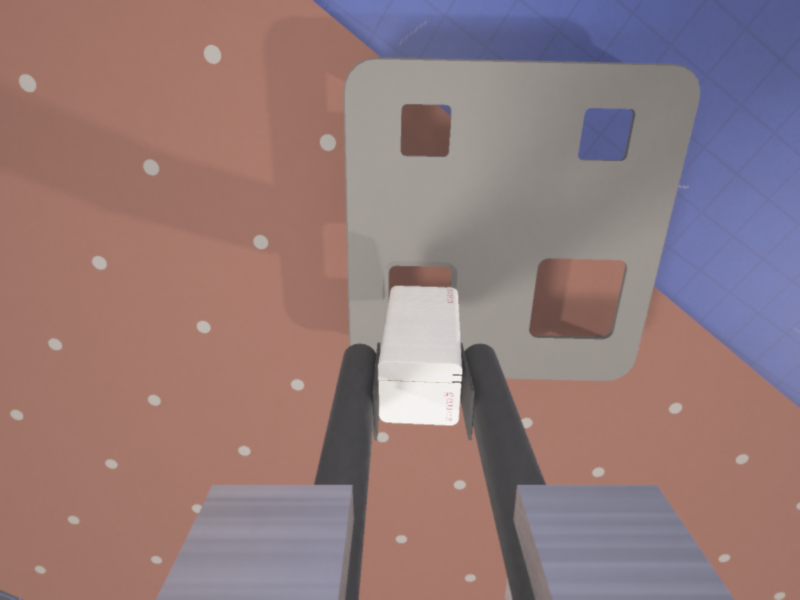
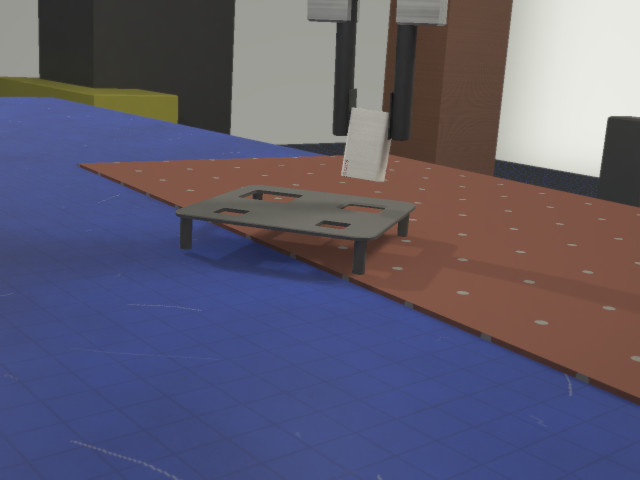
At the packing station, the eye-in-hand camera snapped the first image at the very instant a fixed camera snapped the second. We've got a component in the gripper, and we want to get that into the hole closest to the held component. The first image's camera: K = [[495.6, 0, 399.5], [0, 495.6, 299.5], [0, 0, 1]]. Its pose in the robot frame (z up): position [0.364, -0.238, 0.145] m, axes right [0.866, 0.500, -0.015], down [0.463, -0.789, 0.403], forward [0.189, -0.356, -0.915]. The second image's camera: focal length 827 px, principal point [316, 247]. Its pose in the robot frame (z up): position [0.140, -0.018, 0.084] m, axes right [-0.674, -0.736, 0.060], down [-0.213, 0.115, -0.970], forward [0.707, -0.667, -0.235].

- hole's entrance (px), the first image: [419, 296]
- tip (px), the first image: [423, 314]
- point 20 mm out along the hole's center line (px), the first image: [420, 328]
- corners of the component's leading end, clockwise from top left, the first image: [390, 285], [458, 287], [454, 342], [391, 339]
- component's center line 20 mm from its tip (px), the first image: [420, 363]
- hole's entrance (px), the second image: [362, 207]
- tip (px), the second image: [362, 178]
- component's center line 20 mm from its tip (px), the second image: [370, 134]
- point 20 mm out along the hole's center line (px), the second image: [366, 163]
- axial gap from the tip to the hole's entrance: 12.9 mm
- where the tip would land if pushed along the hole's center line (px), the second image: [360, 207]
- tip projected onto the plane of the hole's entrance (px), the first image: [422, 295]
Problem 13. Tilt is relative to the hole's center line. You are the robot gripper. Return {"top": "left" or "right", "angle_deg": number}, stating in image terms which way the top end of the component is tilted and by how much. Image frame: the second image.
{"top": "right", "angle_deg": 5}
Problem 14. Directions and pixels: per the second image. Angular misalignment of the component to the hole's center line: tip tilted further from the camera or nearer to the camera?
nearer
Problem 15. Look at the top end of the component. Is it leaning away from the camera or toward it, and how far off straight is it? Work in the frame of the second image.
Away from the camera, 7 degrees
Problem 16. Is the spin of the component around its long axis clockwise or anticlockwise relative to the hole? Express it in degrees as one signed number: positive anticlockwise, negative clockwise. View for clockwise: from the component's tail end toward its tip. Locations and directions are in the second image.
1
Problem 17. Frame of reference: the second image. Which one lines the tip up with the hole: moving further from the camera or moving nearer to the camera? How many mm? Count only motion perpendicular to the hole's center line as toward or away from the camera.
further, 0.2 mm
